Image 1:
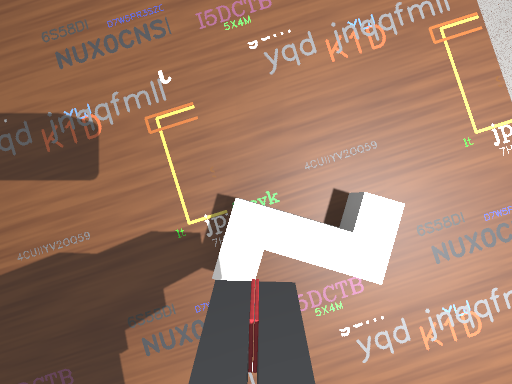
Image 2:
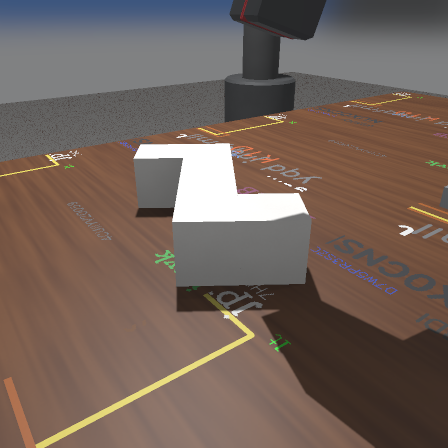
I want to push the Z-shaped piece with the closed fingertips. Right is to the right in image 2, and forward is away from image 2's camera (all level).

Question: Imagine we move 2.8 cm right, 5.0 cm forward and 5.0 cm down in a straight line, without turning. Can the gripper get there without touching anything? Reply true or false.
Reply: true
